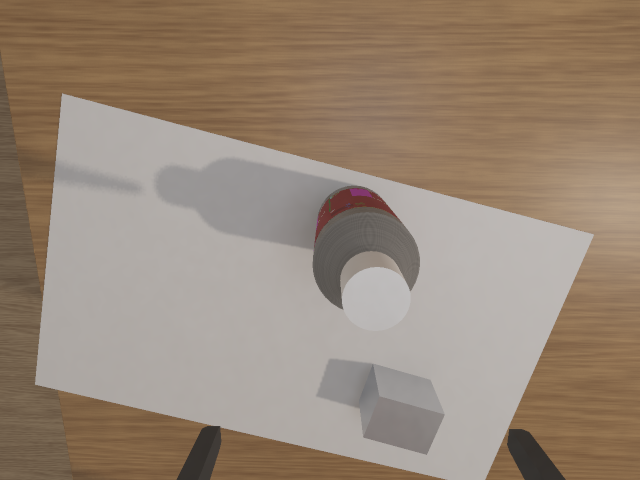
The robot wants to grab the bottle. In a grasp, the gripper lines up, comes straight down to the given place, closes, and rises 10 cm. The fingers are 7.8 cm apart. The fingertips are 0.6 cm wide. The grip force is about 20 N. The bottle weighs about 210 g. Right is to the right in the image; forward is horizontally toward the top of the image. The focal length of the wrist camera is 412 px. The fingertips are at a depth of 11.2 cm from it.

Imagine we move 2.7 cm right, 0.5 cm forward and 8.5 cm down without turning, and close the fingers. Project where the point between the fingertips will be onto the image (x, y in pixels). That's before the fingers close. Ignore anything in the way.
(405, 298)

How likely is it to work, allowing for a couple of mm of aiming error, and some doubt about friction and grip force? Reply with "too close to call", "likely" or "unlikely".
unlikely
